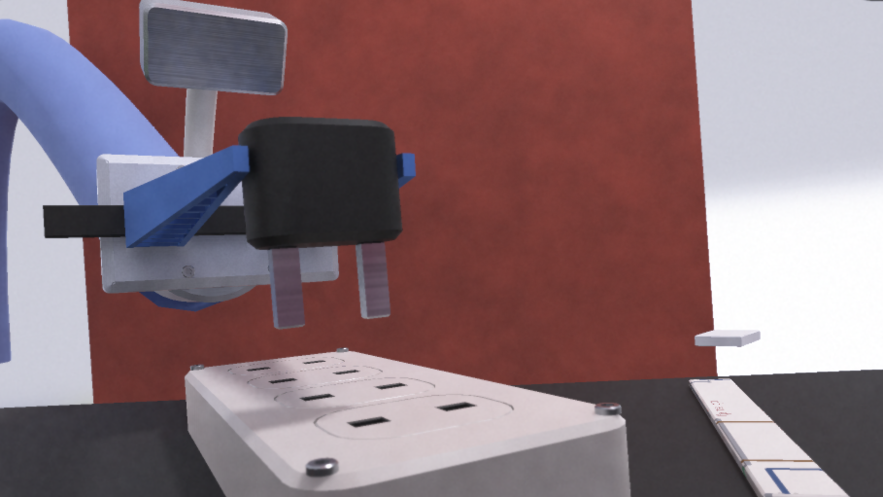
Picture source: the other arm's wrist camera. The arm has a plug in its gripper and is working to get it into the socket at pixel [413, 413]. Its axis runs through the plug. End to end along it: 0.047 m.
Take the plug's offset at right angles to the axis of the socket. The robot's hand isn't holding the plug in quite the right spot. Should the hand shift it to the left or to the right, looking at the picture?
It should shift it to the right.
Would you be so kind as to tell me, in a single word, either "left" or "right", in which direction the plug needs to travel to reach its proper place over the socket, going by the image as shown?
right
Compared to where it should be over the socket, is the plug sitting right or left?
left
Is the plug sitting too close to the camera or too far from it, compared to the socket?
Too far
